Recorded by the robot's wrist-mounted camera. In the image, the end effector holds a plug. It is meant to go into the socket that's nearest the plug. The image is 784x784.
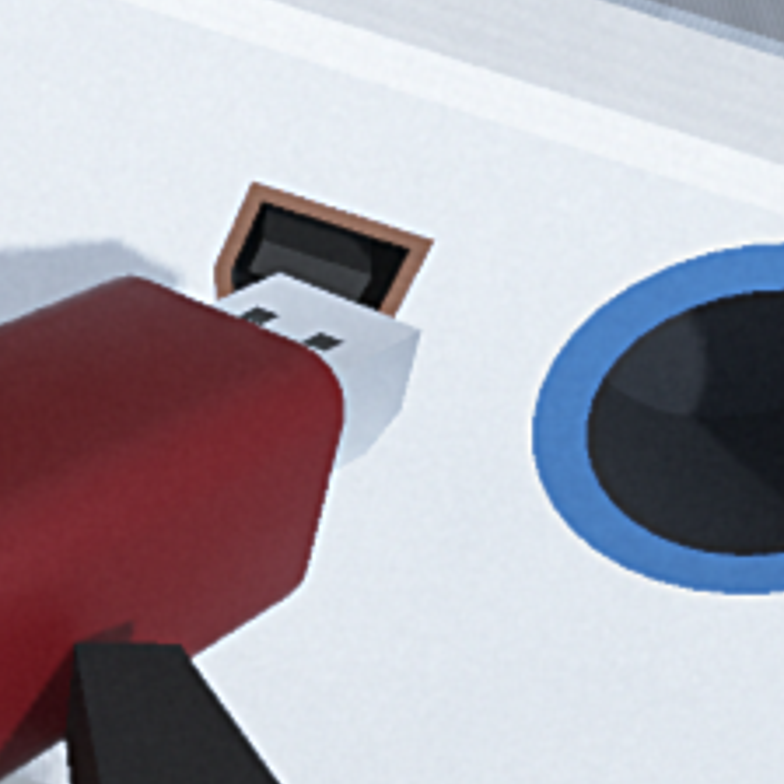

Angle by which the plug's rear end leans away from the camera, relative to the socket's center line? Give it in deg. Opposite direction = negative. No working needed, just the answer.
-15

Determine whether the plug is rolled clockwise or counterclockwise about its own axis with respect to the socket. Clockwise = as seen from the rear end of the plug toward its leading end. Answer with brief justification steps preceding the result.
Across its leading end, its midline runs from (267, 337) to (407, 395)
Matched to the socket, that would run from (272, 322) to (401, 411)
So it's rolled about 13° counterclockwise
Answer: Counterclockwise

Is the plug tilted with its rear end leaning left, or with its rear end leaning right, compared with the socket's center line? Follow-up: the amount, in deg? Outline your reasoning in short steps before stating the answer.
Leading end at (335, 366)
20 mm back along its center line: (101, 487)
If it were straight, that would be at (327, 629)
The difference has a component of 231.7 px left
At about 23.58 px/mm, that's 231.7 / 23.58 = 9.8 mm
Its rear end leans asin(9.8 / 20) = 29° that way, so its leading end points right
Answer: Left, 29°

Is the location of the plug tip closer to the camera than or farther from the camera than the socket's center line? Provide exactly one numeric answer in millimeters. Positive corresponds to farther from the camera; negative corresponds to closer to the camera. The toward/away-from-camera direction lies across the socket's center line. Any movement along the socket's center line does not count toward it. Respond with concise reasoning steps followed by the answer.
Leading end at (335, 366), socket at (309, 280)
Gap along the axis ≈ 15.1 mm
Pushed straight in, it lands at (341, 212)
Its miss has a component of 68.7 px closer to the camera
Scale that way ≈ 15.34 px/mm
Offset = 68.7 / 15.34 = 4.5 mm
Answer: -4.5

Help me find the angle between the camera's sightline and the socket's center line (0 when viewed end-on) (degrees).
32°
